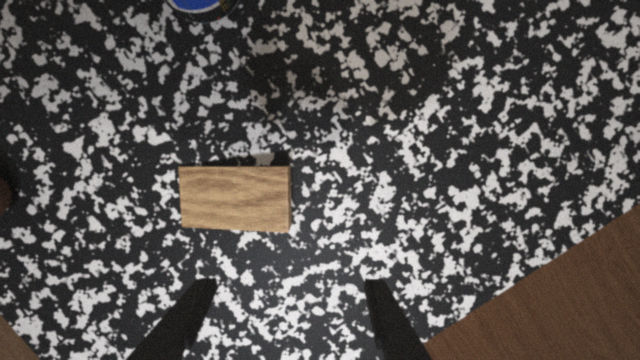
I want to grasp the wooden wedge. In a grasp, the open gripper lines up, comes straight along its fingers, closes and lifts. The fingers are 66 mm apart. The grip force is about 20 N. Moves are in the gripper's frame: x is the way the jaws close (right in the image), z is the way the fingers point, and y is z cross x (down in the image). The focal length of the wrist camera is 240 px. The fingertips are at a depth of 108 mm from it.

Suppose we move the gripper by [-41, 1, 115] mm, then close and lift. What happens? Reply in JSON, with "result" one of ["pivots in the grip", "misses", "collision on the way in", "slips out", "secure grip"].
{"result": "slips out"}

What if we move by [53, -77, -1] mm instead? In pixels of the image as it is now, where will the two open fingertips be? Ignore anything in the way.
[348, 107] and [555, 112]

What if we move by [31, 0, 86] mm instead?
[299, 192] and [383, 193]

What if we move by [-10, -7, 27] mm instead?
[215, 232] and [337, 233]

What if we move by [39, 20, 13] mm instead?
[305, 290] and [426, 290]
